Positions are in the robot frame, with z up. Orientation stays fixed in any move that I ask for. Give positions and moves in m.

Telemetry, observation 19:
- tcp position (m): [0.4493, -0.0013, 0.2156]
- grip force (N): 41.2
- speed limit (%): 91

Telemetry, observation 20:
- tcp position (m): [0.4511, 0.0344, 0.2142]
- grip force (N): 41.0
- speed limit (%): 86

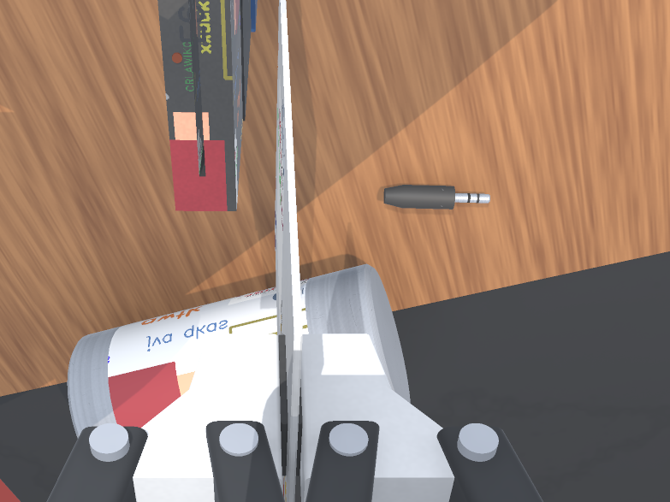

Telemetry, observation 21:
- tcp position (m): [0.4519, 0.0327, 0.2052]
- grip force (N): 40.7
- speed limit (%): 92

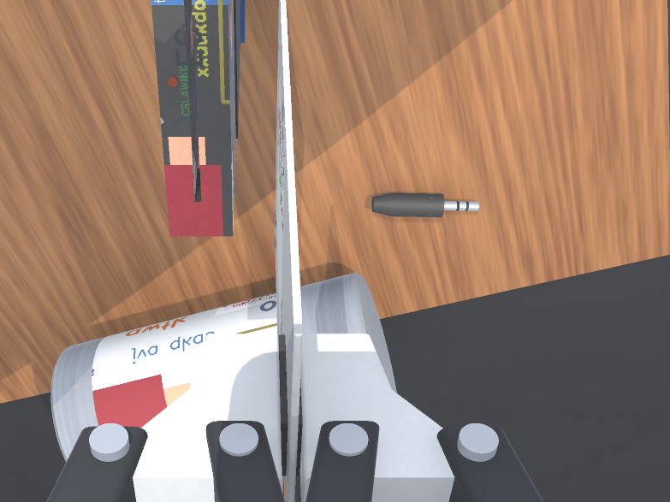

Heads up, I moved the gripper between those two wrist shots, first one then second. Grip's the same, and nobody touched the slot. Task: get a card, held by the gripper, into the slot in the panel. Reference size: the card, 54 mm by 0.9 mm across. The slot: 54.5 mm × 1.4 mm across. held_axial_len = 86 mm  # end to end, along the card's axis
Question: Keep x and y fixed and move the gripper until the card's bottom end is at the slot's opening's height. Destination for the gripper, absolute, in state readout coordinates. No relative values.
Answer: [0.4519, 0.0327, 0.2039]
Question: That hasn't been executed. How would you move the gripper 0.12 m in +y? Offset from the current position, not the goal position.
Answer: [0.0000, 0.1200, 0.0000]
